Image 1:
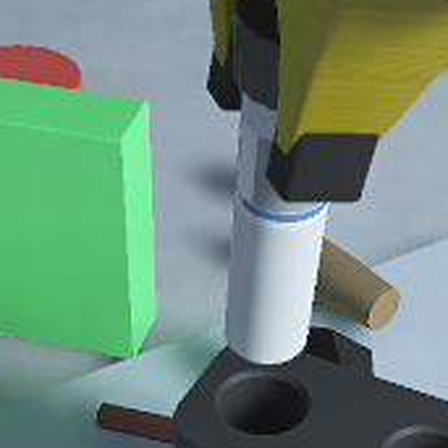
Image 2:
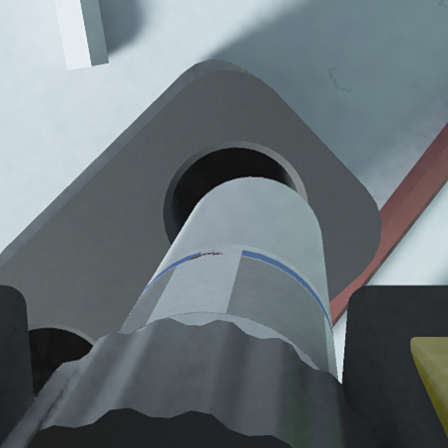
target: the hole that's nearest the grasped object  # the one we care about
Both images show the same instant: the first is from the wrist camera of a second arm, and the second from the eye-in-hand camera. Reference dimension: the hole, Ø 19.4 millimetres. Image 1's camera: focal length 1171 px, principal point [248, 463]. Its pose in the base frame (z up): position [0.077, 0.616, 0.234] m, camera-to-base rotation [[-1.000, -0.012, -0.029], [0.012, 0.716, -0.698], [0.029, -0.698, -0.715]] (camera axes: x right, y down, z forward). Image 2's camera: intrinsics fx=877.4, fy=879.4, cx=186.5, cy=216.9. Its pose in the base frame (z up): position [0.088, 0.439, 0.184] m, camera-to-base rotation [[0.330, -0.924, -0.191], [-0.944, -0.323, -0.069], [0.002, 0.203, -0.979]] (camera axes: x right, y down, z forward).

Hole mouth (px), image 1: [262, 401]
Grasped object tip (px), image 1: [265, 336]
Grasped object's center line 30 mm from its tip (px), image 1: [277, 228]
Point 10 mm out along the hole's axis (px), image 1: [264, 367]
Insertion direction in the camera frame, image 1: [-0.03, 0.70, 0.72]
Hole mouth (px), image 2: [236, 213]
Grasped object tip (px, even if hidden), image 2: [253, 243]
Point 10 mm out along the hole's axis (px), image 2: [240, 227]
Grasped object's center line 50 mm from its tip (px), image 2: [217, 401]
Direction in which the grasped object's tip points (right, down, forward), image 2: [0.12, -0.20, 0.97]
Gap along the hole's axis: 18 mm
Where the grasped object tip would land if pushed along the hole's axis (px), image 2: [243, 215]
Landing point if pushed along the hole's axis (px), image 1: [262, 398]
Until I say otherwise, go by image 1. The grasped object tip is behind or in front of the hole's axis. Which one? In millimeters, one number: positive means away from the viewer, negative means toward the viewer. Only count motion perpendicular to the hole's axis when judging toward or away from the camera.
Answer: 1
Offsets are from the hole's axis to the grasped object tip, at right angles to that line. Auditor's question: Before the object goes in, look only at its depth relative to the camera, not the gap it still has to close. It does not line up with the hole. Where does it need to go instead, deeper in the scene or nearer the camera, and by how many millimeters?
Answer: Nearer the camera, 1 mm
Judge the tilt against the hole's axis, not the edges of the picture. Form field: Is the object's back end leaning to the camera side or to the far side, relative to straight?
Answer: The back end leans 7° to the camera side.
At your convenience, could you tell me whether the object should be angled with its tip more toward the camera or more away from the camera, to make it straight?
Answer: Toward
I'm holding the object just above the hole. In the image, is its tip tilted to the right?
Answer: No
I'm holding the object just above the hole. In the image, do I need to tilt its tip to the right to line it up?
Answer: Yes
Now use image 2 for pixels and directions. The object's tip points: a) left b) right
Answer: b
